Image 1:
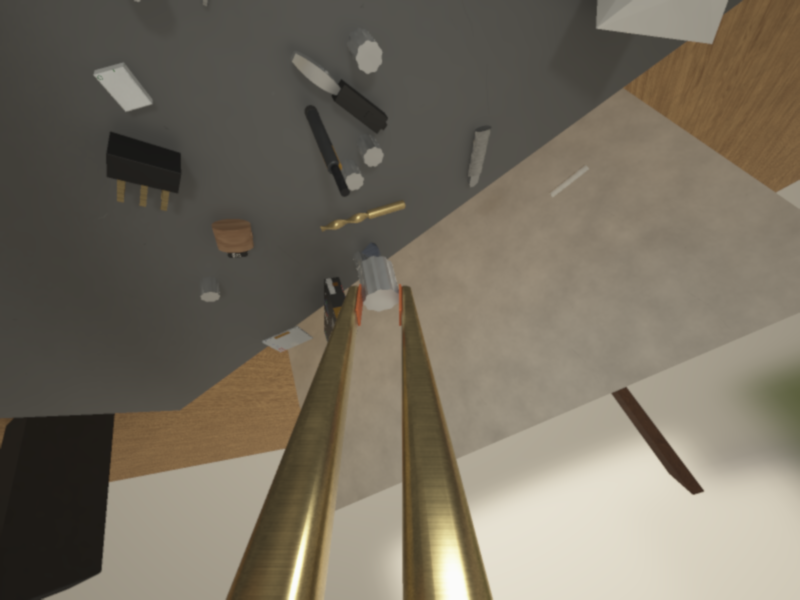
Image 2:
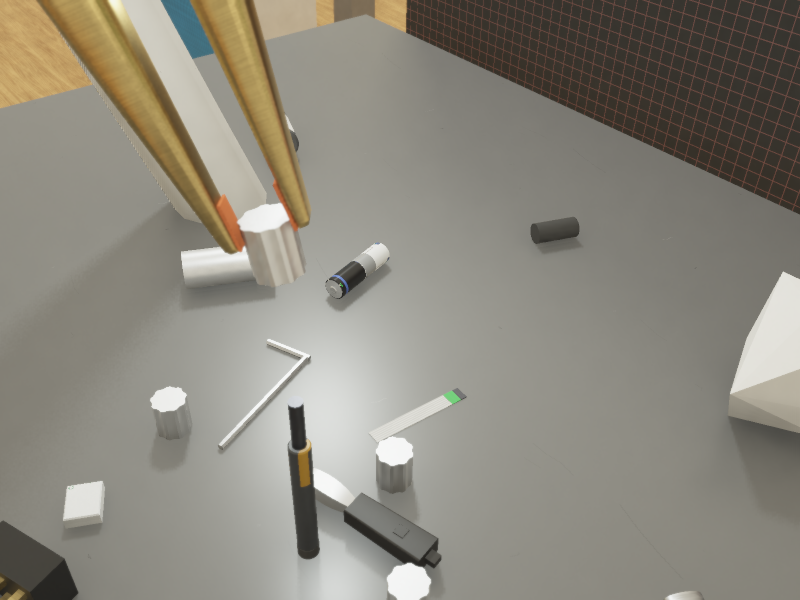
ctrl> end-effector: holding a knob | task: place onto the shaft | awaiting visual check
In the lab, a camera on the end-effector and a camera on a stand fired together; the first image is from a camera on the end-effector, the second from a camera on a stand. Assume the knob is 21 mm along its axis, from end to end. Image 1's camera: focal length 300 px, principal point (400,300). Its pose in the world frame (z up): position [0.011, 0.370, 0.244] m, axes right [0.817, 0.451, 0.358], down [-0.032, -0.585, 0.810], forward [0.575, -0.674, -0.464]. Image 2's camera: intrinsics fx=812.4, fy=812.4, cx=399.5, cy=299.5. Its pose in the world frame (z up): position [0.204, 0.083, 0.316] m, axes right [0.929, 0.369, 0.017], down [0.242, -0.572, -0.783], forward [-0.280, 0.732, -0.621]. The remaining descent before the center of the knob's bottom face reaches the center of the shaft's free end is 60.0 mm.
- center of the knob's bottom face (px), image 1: (375,267)
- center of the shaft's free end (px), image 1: (345,192)
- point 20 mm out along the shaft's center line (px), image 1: (354,215)
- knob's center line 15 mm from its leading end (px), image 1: (379,290)
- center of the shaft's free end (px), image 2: (295,401)
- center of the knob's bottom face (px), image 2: (280,272)
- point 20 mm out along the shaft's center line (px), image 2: (292,362)
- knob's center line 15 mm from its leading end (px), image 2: (269,233)
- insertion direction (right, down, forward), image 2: [-0.02, 0.78, 0.62]
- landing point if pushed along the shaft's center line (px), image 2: (292,400)
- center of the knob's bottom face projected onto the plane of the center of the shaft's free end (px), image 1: (343,192)
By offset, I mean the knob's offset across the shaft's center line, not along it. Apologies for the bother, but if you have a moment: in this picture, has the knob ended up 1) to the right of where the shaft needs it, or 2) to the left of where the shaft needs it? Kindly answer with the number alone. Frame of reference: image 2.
2
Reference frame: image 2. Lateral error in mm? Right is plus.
-1.1 mm
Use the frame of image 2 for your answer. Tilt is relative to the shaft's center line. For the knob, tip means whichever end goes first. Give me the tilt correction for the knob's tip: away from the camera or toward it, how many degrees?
Away from the camera, 5°
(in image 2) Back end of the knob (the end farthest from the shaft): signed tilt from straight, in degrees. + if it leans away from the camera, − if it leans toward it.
5°
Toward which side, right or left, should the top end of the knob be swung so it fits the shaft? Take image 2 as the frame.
right
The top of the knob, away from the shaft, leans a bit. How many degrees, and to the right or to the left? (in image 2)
9° to the left
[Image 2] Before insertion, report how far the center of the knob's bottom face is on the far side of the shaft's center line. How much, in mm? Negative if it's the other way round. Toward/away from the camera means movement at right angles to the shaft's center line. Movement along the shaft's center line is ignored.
0.8
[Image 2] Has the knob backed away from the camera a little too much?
Yes
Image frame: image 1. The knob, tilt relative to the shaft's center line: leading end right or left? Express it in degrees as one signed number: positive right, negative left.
8
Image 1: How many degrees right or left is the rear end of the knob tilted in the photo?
8° left.
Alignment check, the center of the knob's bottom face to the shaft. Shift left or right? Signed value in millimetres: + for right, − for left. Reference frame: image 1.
1.0
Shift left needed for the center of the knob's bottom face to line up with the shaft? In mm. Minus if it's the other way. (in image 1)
-1.0
